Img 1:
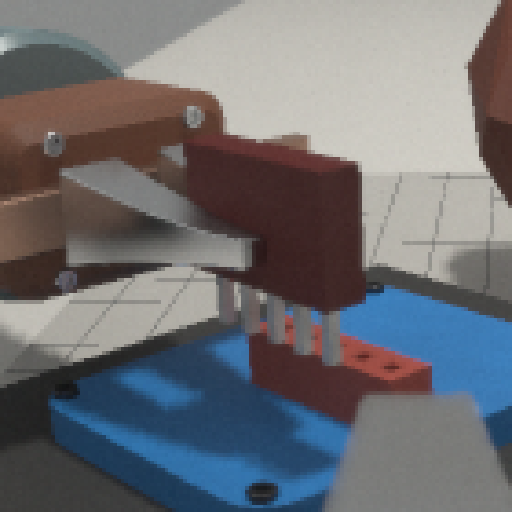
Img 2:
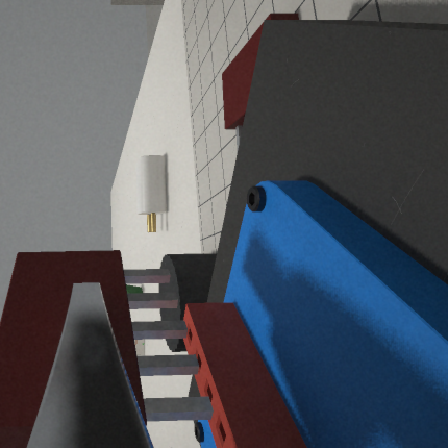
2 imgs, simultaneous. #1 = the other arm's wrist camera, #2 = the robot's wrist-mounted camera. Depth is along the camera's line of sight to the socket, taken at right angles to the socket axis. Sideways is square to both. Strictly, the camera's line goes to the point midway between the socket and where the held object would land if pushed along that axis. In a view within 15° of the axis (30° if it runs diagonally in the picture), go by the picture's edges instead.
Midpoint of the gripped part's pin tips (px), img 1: (277, 341)
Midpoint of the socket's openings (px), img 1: (335, 345)
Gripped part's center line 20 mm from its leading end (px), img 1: (271, 238)
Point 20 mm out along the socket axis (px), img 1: (330, 248)
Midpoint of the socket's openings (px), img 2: (208, 392)
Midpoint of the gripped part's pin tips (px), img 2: (185, 329)
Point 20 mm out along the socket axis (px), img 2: (115, 394)
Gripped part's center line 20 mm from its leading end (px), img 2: (85, 331)
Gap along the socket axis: 6.3 mm
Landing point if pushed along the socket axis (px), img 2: (216, 328)
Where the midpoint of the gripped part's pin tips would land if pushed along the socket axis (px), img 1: (279, 372)
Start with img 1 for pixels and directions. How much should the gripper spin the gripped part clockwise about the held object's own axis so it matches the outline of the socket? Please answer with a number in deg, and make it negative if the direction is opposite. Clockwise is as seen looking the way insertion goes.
-2
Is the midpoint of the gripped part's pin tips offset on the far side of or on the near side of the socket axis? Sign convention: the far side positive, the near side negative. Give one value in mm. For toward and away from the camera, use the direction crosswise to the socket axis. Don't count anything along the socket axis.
-12.4
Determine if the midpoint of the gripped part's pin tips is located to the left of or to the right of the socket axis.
Left
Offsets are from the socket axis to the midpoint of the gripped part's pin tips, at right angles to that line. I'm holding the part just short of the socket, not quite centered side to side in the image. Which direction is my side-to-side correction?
Rightward.
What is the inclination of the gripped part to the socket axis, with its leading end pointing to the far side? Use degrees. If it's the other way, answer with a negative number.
-1
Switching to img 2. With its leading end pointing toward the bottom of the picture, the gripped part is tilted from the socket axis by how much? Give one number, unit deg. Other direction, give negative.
-1
